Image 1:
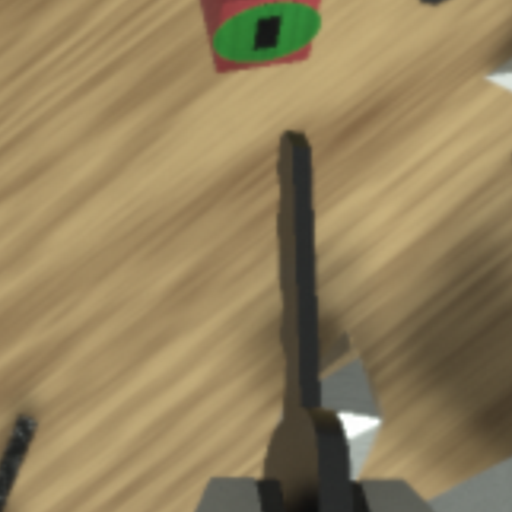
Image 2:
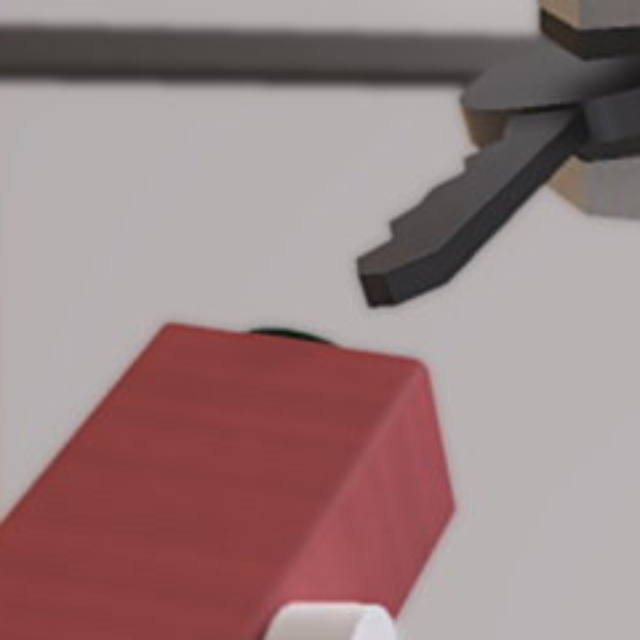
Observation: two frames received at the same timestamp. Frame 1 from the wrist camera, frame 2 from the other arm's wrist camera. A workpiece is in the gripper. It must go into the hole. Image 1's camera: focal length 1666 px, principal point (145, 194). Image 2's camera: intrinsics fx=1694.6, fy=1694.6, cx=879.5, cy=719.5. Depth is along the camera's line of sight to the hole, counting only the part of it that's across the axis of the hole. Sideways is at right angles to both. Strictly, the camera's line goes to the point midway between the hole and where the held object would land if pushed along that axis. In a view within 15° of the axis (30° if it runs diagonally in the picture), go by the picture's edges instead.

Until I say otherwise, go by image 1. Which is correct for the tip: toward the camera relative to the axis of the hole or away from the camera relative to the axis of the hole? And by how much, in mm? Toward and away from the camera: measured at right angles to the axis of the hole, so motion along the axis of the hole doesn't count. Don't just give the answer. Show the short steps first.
Image 1: tip at (292, 135), hole at (267, 32)
Image 2: tip at (376, 291), hole at (313, 422)
Let g be the gap along the axis, d the offset away from image 1's camera, and s the offset to the right in image 1
s ≈ 0.0 mm
In image 1 it looks 11.1 mm out along the axis: 0.87 g + 0.5 d = 11.1
In image 2 it looks -1.2 mm across the axis (right is positive): -0.91 d - 0.41 s = -1.2
Solving: g = 12.0 mm, d = 1.3 mm
Answer: Away, 1.3 mm
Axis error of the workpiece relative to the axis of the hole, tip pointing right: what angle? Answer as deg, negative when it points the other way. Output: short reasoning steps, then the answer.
Tip at (292, 135)
30 mm back along its center line: (300, 405)
If it were straight, that would be at (357, 400)
The difference has a component of 55.9 px left
At about 10.2 px/mm, that's 55.9 / 10.2 = 5.5 mm
Its rear end leans asin(5.5 / 30) = 11° that way, so its tip points right
Answer: 11
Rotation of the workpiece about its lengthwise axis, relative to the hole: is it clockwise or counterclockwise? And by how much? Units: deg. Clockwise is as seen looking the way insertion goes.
Clockwise, 13°
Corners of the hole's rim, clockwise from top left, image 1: (257, 18), (282, 14), (277, 46), (252, 50)
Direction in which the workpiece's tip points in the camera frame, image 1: [0.01, -0.90, 0.43]
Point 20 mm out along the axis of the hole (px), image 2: (445, 226)
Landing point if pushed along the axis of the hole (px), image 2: (290, 415)
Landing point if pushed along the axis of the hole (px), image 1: (268, 38)
